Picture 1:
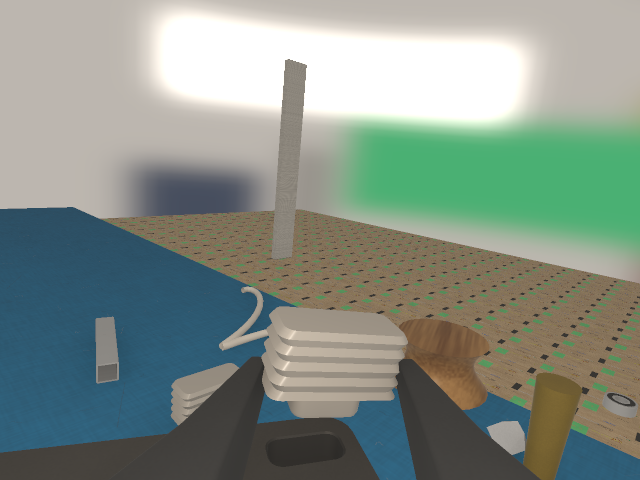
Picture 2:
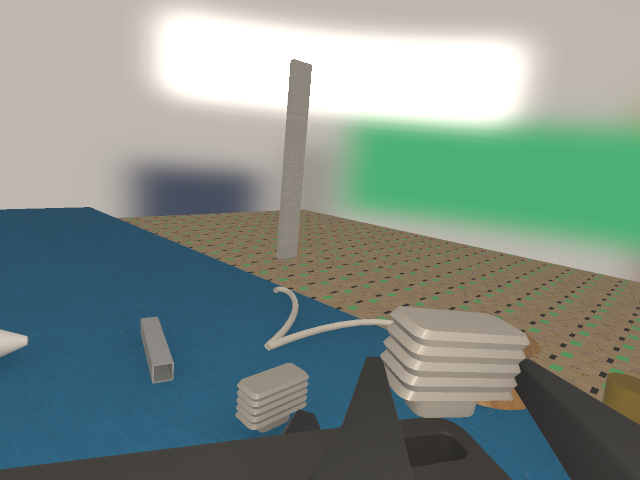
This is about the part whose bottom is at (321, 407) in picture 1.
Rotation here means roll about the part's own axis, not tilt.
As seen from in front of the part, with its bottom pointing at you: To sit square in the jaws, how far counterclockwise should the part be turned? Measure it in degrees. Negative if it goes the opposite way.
+20
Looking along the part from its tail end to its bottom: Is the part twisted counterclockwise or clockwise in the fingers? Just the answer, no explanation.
counterclockwise
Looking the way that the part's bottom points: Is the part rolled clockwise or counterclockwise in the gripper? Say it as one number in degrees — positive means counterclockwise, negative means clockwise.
+20
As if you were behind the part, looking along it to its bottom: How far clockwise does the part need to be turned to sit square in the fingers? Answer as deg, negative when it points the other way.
+20
